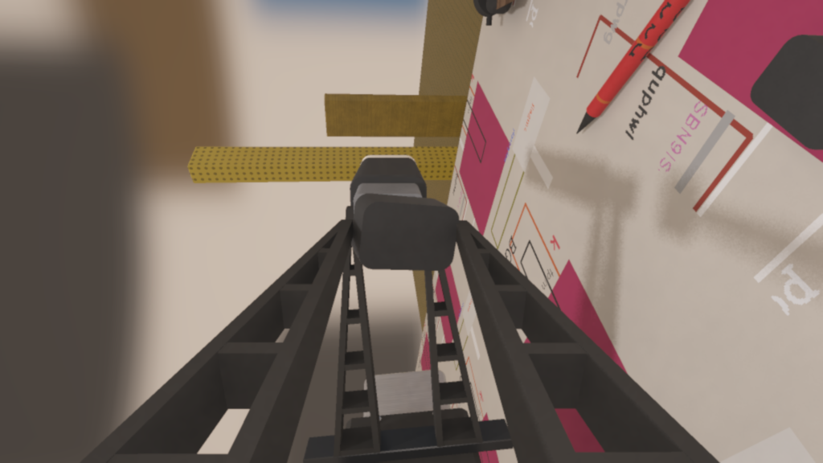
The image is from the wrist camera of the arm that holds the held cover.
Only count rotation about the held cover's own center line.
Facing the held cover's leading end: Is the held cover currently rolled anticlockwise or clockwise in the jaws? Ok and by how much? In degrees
7 degrees anticlockwise

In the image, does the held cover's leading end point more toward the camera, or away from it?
Away

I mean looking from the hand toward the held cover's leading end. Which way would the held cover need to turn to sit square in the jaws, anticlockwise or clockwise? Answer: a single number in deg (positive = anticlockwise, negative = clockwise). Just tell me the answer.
7

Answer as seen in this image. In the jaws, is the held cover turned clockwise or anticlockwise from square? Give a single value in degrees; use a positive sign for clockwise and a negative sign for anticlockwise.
7

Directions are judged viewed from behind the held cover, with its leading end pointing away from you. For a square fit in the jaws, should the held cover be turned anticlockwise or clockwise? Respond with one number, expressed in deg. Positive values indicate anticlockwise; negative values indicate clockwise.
7
